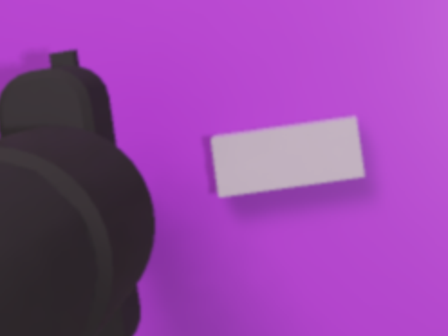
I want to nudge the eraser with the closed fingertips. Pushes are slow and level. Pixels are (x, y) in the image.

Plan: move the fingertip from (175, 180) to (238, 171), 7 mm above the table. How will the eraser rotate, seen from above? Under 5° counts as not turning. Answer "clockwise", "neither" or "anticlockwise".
neither
